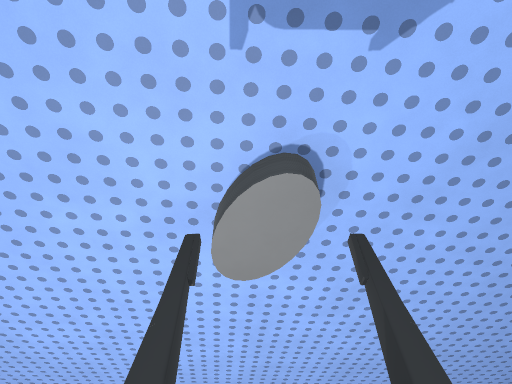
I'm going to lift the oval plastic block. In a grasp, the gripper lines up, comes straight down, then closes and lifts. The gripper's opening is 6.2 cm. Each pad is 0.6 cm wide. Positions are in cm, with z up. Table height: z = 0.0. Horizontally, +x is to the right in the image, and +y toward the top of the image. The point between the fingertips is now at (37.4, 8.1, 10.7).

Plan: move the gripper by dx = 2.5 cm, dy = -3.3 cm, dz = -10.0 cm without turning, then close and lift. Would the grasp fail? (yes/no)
yes
